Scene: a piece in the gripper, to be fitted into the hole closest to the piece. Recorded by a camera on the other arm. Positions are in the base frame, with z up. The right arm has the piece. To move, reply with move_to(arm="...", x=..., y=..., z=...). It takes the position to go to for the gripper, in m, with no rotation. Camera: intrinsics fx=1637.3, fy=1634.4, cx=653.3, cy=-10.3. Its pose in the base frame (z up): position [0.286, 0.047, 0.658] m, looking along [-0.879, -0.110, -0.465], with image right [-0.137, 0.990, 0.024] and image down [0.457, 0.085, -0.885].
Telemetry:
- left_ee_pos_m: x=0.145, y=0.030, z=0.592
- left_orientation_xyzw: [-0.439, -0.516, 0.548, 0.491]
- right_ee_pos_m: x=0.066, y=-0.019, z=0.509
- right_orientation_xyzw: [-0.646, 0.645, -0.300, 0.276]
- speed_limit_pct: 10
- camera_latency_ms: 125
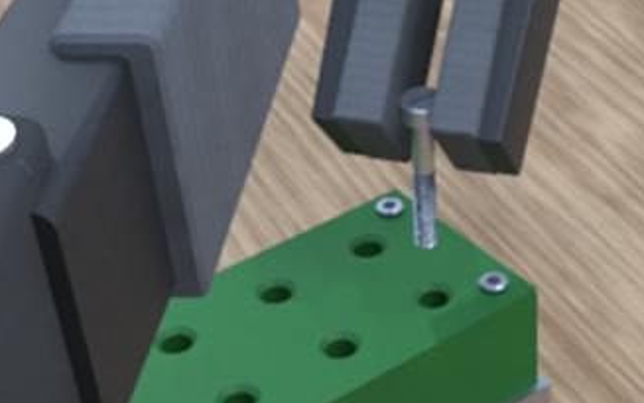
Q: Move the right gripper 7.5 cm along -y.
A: move_to(arm="right", x=0.066, y=-0.094, z=0.509)

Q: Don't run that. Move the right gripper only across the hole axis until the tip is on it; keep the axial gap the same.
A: move_to(arm="right", x=0.066, y=-0.018, z=0.509)
